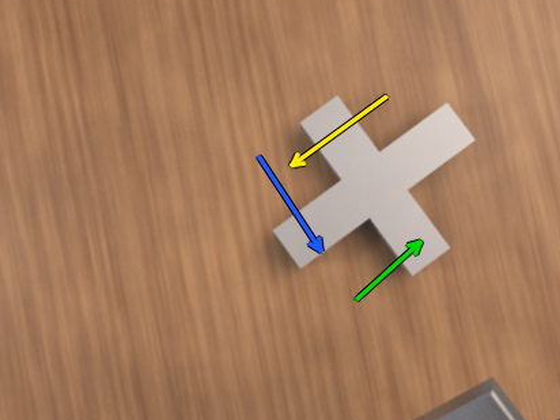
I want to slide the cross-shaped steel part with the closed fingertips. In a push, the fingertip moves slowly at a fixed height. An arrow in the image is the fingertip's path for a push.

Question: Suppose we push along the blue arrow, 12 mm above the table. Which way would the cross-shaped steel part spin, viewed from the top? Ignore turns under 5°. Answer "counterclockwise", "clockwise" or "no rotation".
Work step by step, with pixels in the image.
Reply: The push goes from [259, 157] to [320, 250].
In the image, it goes mostly down.
The center of mass is at [372, 185].
The push's line passes left of the center of mass.
Pushing down, left of the center of mass, turns it counterclockwise.
Answer: counterclockwise
